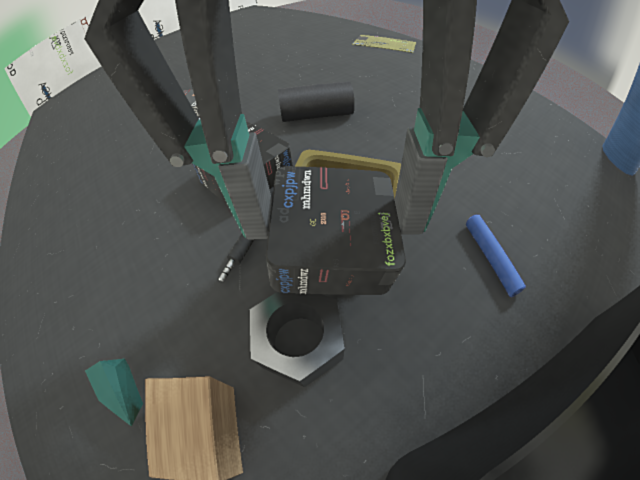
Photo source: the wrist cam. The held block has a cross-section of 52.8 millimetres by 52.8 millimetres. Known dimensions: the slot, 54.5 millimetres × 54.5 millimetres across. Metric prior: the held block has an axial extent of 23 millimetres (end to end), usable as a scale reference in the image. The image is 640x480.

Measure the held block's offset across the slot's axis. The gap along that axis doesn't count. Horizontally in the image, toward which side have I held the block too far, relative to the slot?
The left.
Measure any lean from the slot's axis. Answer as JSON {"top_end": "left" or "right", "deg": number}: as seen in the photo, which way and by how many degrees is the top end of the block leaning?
{"top_end": "right", "deg": 7}
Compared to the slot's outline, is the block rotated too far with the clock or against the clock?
against
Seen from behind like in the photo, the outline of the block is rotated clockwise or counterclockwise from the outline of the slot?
counterclockwise
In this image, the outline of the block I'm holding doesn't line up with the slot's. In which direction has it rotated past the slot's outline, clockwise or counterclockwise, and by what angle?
Counterclockwise, 16°.
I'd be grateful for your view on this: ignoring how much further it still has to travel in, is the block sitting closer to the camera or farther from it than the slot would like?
closer
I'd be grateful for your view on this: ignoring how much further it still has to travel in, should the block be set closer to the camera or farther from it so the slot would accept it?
farther
